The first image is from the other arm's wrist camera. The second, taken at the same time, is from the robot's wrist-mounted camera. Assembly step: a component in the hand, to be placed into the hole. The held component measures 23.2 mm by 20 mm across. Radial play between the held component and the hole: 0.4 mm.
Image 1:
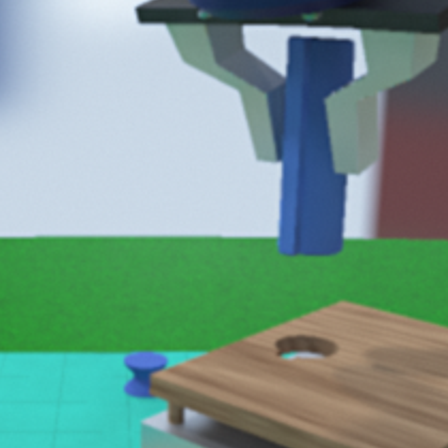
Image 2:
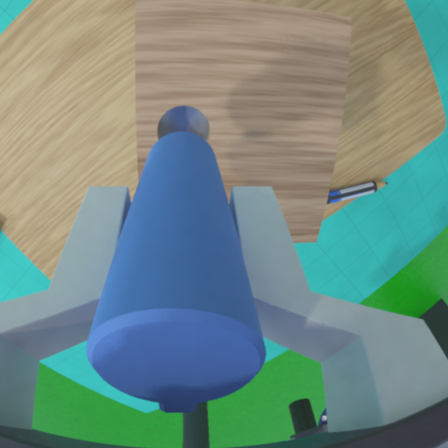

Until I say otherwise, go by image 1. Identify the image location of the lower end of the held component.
[310, 248]
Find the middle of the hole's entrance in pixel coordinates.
[307, 346]
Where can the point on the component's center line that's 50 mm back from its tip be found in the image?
[319, 85]
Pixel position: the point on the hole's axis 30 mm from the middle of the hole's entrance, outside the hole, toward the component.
[313, 254]
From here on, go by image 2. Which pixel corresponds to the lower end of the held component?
[181, 164]
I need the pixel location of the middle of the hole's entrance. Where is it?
[183, 132]
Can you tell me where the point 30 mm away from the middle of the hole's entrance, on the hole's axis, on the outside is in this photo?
[183, 156]
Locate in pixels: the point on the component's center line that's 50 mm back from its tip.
[178, 285]
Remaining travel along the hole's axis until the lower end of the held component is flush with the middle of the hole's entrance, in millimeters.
32.0 mm
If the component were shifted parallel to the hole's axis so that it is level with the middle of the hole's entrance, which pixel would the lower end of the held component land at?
[182, 136]
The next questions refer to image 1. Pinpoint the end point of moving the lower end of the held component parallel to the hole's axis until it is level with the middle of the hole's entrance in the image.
[303, 347]
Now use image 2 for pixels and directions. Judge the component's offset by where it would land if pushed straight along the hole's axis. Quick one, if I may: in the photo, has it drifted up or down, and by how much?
Down, 1.6 mm
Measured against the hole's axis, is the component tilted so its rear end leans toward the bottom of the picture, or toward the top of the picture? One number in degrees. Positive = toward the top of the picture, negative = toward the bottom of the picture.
0
